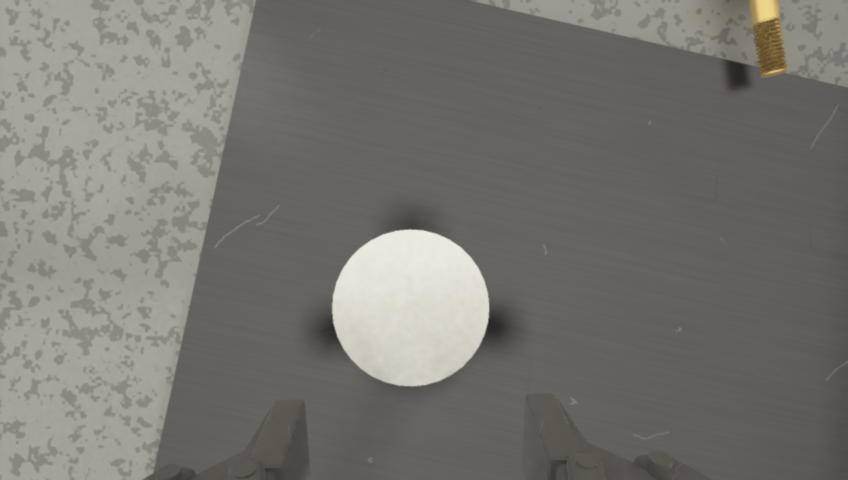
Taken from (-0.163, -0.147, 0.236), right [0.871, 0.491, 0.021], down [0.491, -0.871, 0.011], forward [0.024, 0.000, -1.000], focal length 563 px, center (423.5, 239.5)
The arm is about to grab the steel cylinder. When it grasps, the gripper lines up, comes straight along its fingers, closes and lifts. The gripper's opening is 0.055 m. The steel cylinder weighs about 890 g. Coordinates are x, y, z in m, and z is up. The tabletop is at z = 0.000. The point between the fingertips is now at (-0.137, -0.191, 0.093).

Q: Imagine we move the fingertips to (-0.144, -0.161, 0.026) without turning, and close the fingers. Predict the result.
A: A finger hits the steel cylinder on the way in.

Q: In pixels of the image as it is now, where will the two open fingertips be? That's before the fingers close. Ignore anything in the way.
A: (363, 293) and (511, 290)

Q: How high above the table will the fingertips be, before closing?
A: 0.026 m

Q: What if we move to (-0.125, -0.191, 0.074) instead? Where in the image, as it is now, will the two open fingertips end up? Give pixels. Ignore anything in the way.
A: (356, 435) and (546, 430)

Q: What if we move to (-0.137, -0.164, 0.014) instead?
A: (379, 304) and (518, 301)
